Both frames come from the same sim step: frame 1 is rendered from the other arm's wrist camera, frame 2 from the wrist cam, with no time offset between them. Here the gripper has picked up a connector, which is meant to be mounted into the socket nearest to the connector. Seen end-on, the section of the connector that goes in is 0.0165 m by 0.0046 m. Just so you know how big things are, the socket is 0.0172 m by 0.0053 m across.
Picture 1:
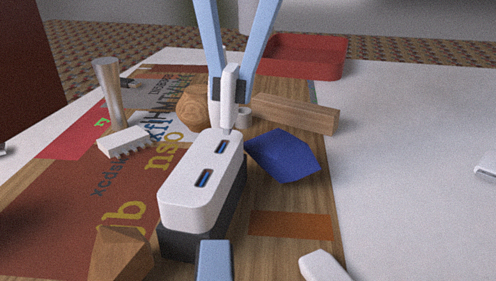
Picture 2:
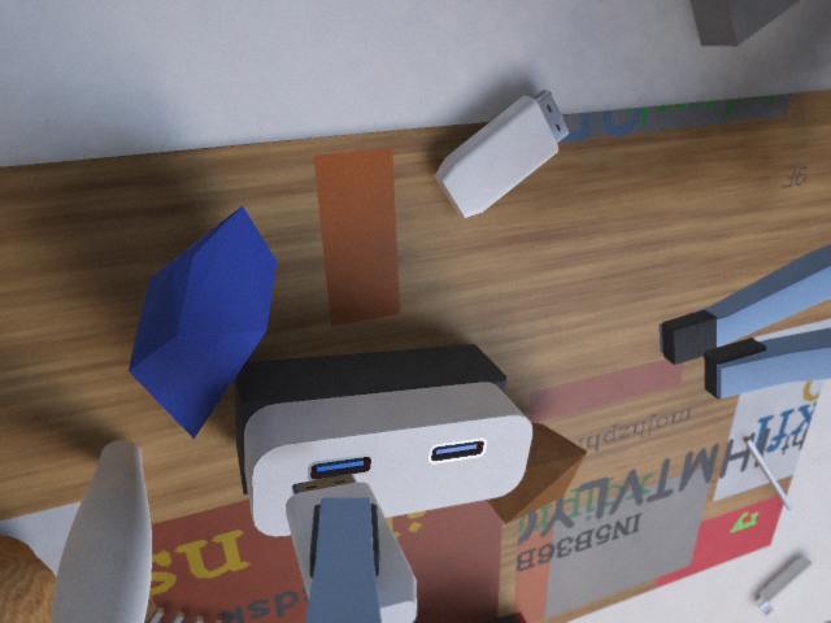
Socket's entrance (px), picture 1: [222, 146]
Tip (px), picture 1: [229, 129]
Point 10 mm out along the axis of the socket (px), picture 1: [221, 133]
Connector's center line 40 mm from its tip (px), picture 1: [230, 73]
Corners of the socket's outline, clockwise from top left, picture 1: [222, 139], [229, 140], [222, 153], [214, 152]
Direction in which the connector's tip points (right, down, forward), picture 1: [-0.05, 0.84, 0.54]
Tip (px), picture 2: [323, 485]
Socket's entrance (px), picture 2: [341, 468]
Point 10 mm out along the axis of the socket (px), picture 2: [350, 491]
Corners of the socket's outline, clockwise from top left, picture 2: [310, 464], [371, 455], [370, 471], [310, 480]
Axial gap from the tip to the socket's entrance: 10 mm
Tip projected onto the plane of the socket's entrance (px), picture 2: [315, 462]
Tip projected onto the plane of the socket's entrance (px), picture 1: [229, 141]
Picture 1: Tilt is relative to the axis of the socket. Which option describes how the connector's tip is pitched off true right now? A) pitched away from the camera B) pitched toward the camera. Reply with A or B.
A
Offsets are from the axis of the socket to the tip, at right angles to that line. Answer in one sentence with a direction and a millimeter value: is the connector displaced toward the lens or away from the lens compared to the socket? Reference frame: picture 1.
It is displaced 6 mm away from the lens.
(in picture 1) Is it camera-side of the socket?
No.
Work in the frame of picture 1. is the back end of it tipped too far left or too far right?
right
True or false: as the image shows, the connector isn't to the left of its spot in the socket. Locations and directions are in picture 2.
False
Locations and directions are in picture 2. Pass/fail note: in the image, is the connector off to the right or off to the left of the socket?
Off to the left
